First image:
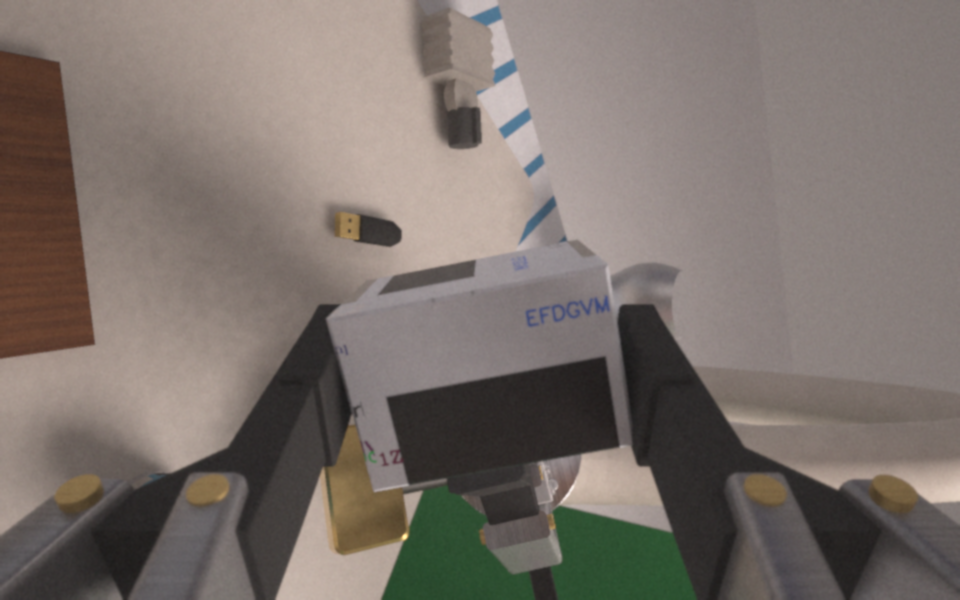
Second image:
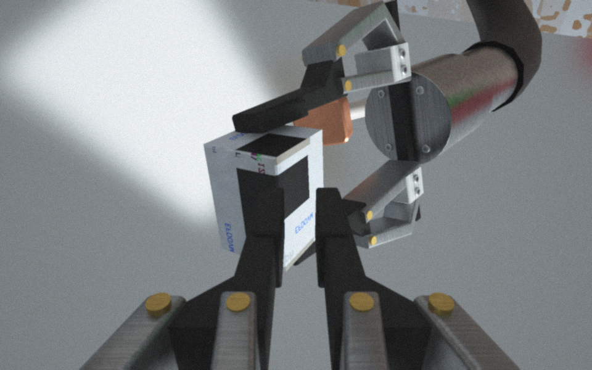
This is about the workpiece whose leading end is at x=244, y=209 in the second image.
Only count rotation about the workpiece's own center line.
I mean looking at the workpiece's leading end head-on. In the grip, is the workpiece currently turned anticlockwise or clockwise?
clockwise
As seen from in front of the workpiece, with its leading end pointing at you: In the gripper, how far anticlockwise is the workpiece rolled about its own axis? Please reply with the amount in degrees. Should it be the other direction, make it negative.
-11
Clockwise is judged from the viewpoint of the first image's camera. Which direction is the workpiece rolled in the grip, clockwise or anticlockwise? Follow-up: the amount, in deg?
anticlockwise, 11°
